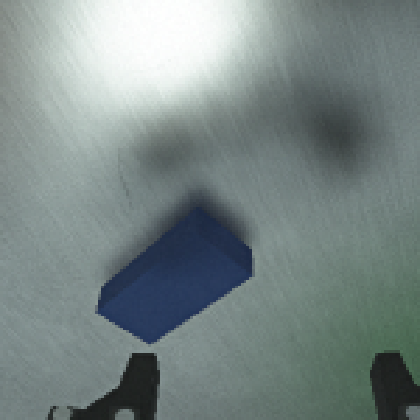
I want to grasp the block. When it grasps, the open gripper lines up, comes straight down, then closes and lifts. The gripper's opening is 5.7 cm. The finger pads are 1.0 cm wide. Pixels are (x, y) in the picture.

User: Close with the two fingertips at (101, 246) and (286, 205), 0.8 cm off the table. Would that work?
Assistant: No
